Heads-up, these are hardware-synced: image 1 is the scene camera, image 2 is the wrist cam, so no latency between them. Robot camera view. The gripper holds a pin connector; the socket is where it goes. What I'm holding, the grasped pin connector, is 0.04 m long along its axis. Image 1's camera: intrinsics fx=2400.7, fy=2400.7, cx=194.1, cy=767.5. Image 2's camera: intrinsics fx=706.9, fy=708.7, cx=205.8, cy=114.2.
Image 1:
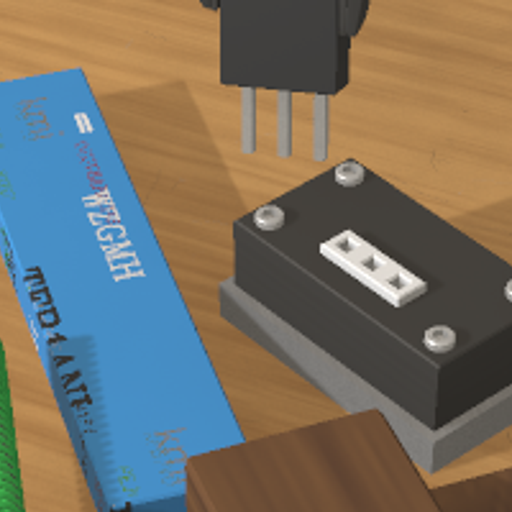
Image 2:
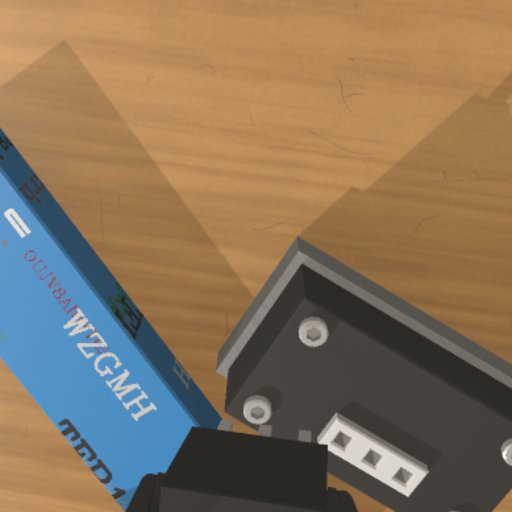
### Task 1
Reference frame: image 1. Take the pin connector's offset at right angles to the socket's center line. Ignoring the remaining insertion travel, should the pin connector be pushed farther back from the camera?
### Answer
No.
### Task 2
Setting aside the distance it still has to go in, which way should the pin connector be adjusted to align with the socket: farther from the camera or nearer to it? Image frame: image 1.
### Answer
Nearer
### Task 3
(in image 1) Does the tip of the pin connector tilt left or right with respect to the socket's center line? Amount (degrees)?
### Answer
1° right
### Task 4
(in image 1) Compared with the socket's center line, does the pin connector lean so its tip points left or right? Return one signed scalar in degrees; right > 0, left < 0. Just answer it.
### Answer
1
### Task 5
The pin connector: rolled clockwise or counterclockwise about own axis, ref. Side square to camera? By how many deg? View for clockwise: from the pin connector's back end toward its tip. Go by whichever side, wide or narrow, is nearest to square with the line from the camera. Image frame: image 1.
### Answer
19° clockwise
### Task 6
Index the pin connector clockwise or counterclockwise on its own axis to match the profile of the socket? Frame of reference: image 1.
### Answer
clockwise
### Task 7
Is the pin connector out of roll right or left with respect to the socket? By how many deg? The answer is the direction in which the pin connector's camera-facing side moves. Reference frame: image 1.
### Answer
29° right
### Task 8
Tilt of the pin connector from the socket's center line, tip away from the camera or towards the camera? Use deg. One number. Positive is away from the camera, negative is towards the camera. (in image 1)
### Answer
-18
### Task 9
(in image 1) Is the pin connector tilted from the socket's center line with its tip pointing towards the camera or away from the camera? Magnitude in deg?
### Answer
18° towards
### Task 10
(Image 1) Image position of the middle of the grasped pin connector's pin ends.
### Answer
(284, 155)
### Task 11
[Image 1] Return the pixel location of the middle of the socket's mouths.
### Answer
(373, 262)
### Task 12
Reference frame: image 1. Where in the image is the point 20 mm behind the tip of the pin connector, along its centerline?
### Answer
(285, 59)
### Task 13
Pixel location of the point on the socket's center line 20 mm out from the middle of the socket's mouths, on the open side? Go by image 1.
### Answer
(376, 183)
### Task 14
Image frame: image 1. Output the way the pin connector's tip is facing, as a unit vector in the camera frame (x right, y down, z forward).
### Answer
[0.02, 0.85, 0.53]
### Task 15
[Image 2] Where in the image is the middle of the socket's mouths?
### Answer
(373, 459)
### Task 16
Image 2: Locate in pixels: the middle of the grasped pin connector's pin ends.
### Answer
(265, 431)
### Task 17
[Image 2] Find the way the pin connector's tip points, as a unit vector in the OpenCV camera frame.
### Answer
[0.18, 0.08, 0.98]
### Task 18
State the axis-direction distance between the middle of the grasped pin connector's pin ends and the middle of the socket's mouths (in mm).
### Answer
12
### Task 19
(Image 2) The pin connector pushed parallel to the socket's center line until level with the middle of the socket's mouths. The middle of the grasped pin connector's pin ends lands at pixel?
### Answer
(265, 396)
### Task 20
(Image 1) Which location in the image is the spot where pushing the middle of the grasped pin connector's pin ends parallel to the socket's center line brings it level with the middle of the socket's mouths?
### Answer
(284, 200)
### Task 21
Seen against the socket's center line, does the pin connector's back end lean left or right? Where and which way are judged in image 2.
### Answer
left
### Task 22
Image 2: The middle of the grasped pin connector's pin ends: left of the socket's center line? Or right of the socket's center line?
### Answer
left
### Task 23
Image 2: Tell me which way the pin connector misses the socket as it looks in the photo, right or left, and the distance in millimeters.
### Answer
Left, 22 millimeters
